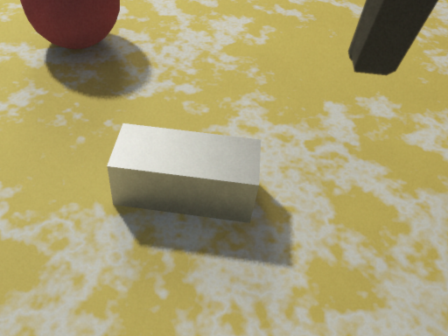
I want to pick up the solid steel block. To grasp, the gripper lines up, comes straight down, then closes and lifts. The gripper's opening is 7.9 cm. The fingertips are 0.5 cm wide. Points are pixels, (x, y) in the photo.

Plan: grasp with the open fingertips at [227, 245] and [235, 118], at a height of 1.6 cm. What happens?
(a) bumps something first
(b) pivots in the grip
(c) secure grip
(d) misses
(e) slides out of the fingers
c
